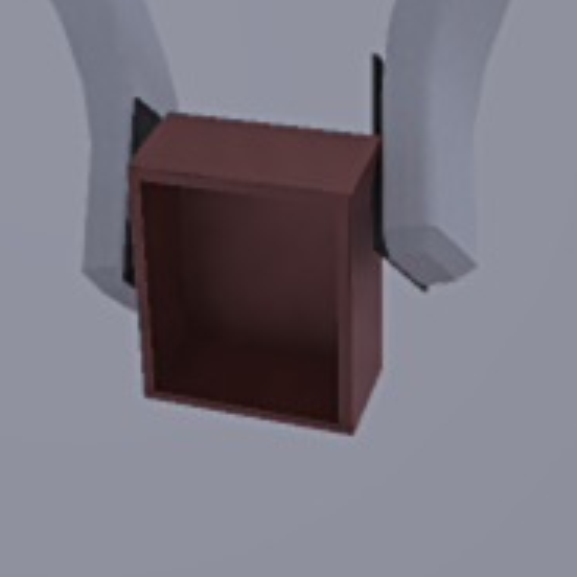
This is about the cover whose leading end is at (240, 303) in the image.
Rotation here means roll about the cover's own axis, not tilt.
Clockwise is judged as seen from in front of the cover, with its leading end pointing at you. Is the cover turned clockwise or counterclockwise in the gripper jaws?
clockwise
